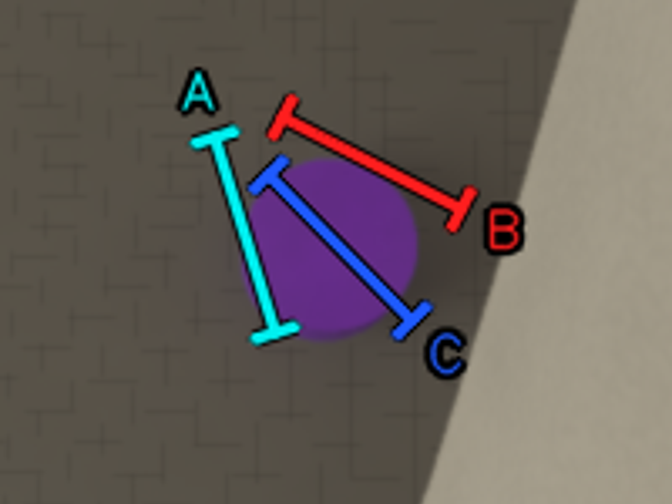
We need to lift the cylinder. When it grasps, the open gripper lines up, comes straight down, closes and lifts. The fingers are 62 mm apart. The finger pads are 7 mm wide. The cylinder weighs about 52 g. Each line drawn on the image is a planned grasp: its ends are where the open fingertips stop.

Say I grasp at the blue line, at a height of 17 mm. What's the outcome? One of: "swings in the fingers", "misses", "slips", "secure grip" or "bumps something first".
secure grip
